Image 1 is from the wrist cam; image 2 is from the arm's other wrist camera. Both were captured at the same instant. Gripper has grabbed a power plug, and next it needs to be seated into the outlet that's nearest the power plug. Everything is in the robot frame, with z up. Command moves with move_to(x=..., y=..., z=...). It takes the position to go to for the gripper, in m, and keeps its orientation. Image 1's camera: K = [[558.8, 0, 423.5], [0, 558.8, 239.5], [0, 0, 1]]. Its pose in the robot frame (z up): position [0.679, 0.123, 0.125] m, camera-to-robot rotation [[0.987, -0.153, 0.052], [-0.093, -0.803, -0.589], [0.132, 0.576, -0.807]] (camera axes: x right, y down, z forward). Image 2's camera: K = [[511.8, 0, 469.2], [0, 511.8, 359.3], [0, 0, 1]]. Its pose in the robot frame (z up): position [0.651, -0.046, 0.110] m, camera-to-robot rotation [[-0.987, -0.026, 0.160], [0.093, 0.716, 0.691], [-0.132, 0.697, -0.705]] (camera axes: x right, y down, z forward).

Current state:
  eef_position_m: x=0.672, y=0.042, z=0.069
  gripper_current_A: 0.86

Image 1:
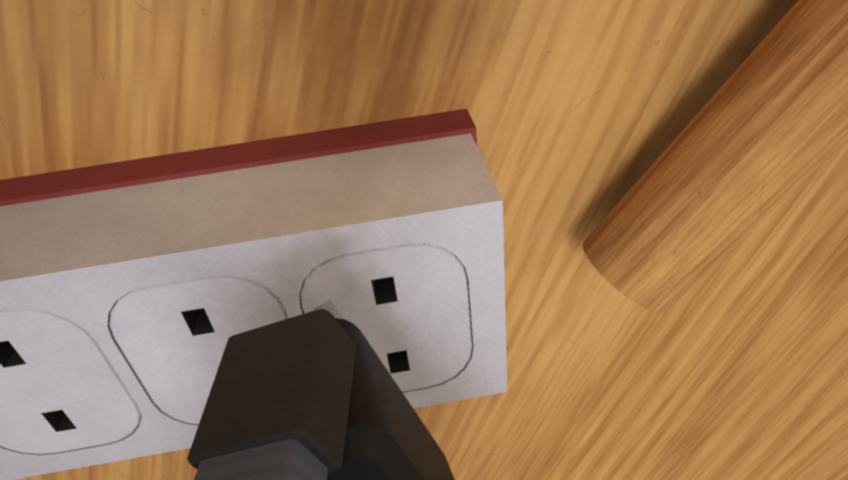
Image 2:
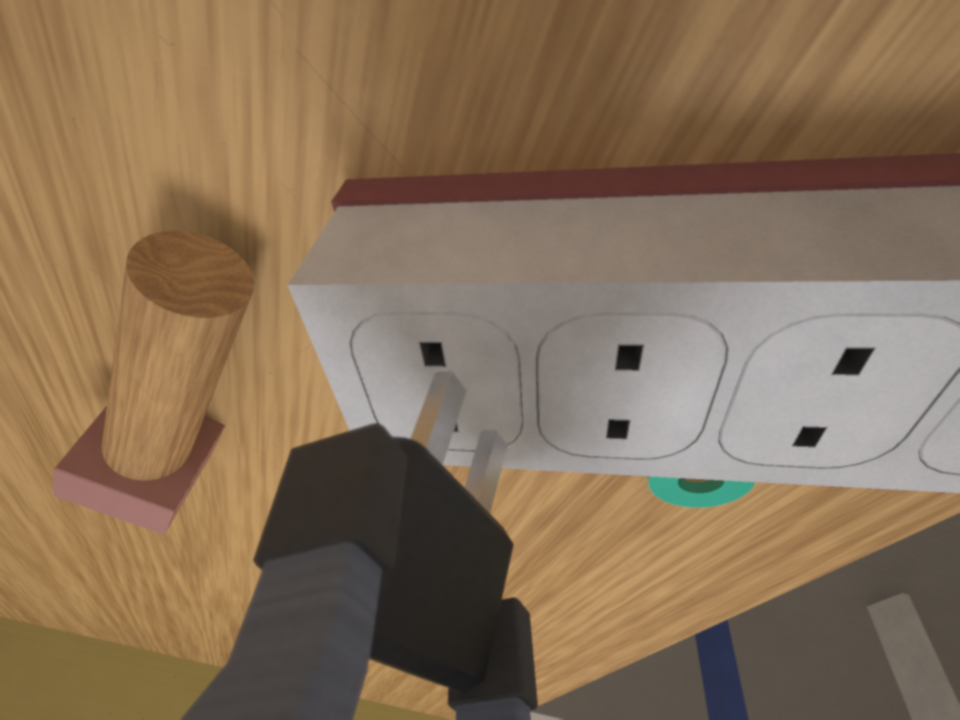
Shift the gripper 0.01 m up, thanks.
move_to(x=0.672, y=0.042, z=0.079)
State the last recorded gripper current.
0.86 A
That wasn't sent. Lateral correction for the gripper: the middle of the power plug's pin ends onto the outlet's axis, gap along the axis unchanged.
move_to(x=0.680, y=0.042, z=0.069)
